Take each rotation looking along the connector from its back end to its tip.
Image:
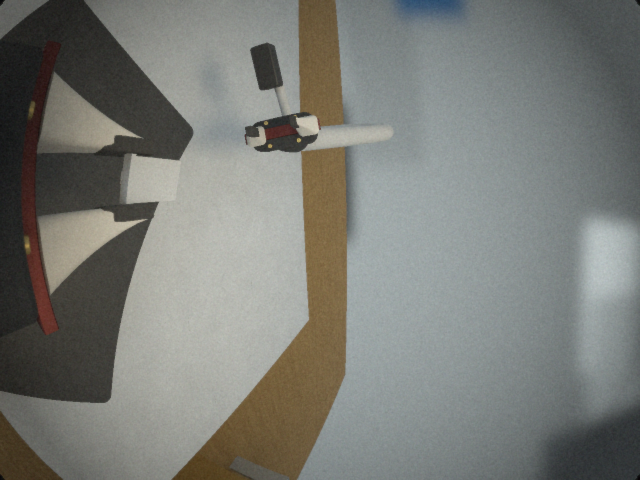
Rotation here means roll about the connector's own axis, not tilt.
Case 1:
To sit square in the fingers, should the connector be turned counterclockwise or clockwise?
counterclockwise
